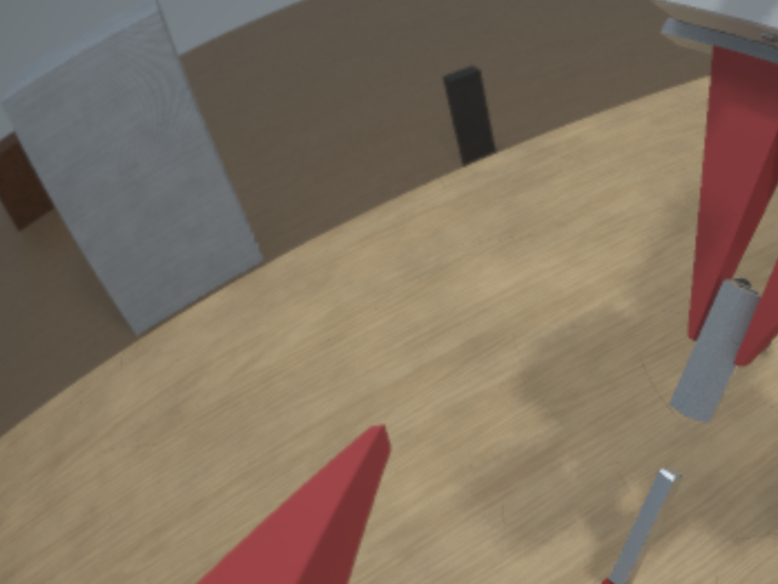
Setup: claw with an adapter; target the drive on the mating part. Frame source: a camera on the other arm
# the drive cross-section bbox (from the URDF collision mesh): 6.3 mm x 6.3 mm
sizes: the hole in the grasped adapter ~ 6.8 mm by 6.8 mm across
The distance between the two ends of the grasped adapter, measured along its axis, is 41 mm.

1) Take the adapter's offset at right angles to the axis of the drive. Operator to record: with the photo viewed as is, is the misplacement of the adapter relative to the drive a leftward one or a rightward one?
Leftward

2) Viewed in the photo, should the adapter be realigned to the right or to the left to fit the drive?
Right

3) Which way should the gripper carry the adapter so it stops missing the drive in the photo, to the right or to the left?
It should carry it to the right.
